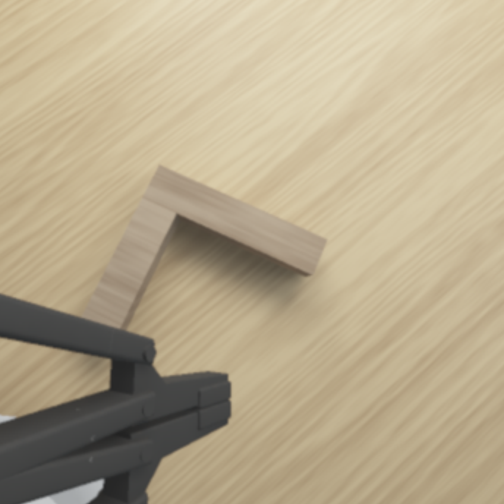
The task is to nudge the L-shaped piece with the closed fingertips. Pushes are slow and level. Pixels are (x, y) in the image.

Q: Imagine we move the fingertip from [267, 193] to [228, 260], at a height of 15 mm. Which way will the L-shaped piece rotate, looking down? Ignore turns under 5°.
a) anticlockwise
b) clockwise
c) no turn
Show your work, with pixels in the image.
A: In the image, it goes mostly down.
The center of mass is at [191, 240].
The push's line passes right of the center of mass.
Pushing down, right of the center of mass, turns it clockwise.
Answer: b
